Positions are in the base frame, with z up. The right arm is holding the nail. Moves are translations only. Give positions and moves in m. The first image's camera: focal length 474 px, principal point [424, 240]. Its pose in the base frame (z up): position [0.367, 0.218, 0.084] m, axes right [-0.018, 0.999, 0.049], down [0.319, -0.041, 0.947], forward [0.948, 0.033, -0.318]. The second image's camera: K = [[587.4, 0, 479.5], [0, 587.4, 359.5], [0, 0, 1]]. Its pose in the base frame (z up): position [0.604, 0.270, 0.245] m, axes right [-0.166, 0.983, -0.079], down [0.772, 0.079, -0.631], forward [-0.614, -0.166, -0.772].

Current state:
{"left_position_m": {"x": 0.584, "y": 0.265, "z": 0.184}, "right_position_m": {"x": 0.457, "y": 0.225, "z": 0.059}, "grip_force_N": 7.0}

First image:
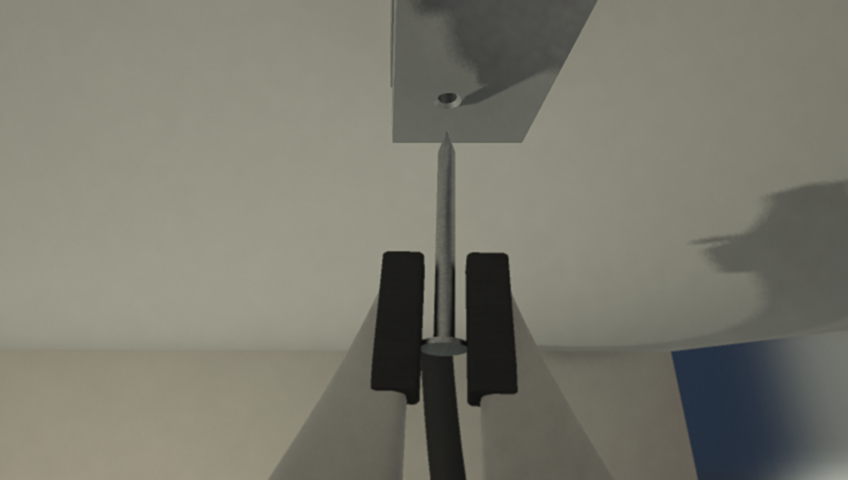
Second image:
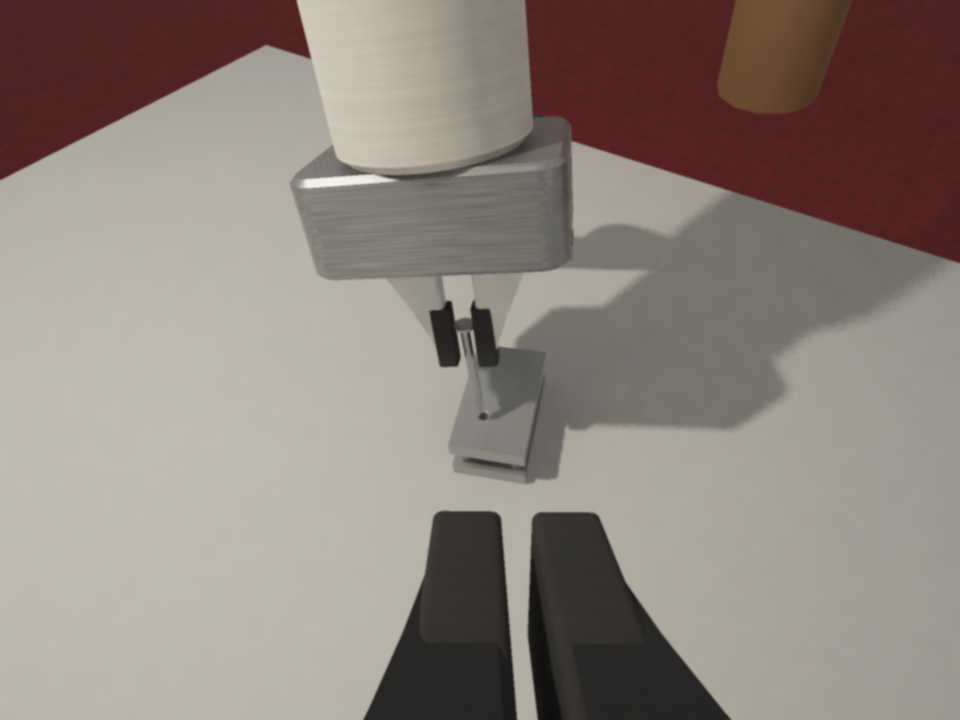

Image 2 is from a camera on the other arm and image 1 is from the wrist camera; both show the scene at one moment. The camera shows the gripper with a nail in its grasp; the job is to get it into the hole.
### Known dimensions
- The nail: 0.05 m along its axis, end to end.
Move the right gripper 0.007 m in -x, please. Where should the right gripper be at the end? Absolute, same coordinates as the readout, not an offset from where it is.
{"x": 0.450, "y": 0.225, "z": 0.059}
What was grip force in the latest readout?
7.0 N
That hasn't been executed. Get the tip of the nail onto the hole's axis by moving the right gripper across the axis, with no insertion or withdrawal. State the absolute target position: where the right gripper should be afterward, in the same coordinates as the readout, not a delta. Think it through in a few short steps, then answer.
Now at {"x": 0.457, "y": 0.225, "z": 0.059}
Move by {"x": -0.003, "y": 0.000, "z": 0.000}
x: 0.457 - 0.003 = 0.454
y: 0.225 + 0.000 = 0.225
z: 0.059 + 0.000 = 0.059
Answer: {"x": 0.454, "y": 0.225, "z": 0.059}
